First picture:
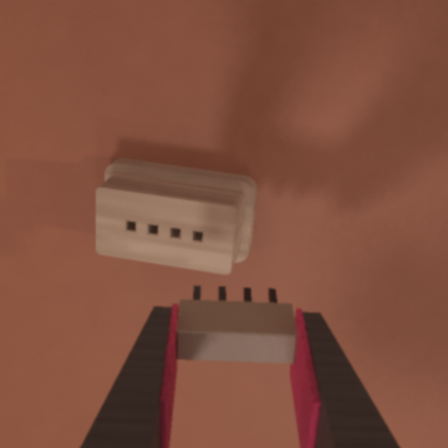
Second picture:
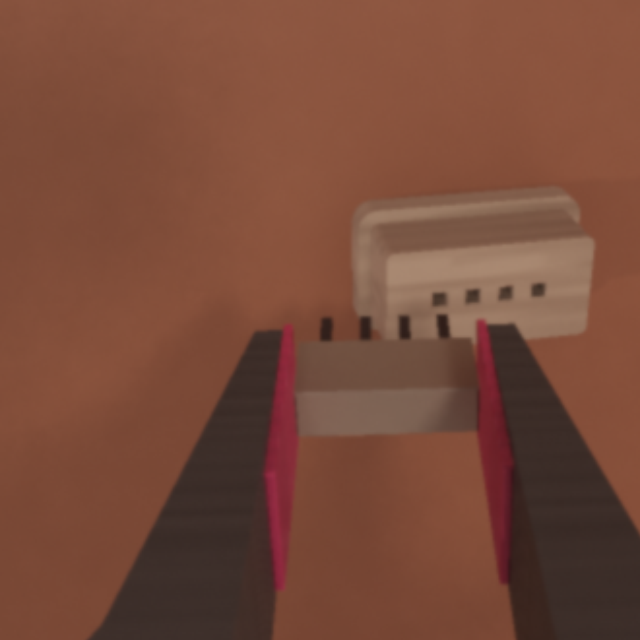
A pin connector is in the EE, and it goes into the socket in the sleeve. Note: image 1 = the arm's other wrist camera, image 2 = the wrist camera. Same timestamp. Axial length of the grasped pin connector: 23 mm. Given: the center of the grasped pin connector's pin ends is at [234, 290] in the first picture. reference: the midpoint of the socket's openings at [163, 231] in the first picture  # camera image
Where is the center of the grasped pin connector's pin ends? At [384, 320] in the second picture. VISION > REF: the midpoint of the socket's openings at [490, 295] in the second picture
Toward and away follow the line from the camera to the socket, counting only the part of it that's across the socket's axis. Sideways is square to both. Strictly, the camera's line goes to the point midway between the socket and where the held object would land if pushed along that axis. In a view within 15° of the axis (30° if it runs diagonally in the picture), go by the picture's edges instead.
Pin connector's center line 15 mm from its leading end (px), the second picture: [386, 379]
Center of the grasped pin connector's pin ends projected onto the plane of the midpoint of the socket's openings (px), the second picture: [364, 278]
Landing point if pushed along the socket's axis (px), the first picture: [245, 263]

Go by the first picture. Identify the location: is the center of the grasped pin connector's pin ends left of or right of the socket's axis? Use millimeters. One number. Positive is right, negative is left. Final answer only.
19.2

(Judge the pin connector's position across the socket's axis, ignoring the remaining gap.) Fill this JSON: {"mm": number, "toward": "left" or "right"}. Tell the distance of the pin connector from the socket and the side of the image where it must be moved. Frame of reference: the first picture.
{"mm": 19.2, "toward": "left"}

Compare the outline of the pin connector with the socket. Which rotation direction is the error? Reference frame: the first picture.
Counterclockwise

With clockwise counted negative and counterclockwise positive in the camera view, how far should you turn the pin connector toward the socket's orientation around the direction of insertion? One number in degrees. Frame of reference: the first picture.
-2°

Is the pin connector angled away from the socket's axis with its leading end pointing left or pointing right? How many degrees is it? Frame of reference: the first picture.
11 degrees left

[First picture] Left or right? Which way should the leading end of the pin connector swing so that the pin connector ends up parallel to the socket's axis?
Right
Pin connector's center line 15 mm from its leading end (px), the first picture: [235, 326]
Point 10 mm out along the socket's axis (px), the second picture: [511, 327]
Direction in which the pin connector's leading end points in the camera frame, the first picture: [-0.02, -0.47, 0.88]
